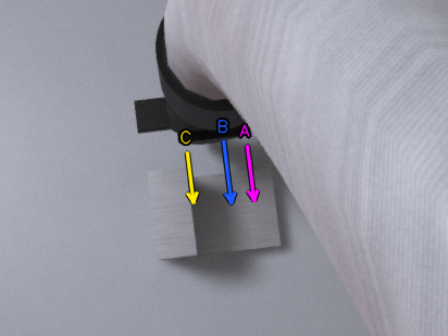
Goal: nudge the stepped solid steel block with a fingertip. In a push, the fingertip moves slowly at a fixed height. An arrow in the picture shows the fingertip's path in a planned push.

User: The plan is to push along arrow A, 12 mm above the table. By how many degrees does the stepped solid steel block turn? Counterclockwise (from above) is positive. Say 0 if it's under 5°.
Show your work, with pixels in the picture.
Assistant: The push goes from [247, 146] to [254, 200].
In the picture, it goes mostly down.
The center of mass is at [195, 215].
The push's line passes right of the center of mass.
Pushing down, right of the center of mass, turns it clockwise.
Answer: -22
